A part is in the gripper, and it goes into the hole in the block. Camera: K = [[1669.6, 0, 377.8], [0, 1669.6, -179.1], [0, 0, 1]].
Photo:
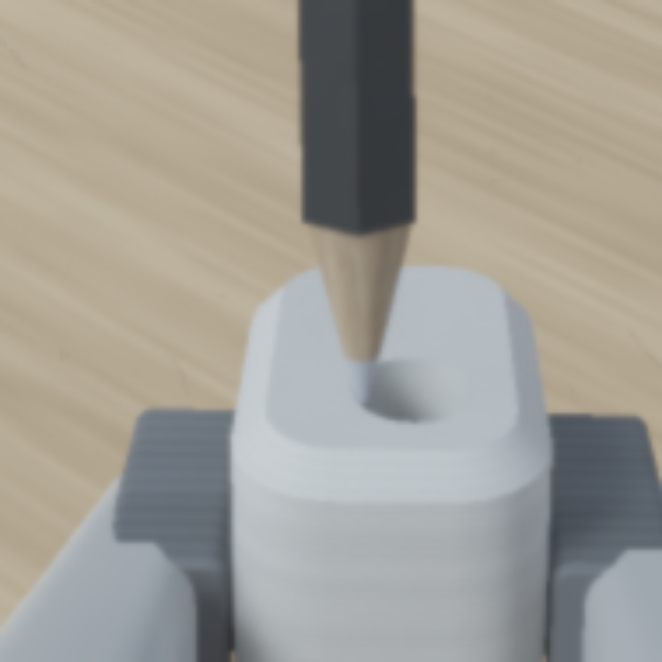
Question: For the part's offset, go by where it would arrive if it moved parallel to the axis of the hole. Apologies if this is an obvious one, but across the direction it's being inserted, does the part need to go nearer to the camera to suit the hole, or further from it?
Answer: further
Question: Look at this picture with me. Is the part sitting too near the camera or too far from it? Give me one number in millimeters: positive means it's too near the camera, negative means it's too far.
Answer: +20.4 mm
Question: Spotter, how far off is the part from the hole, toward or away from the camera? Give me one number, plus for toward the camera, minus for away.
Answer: +20.4 mm
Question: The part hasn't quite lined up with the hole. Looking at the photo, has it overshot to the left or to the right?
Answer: It has overshot to the left.
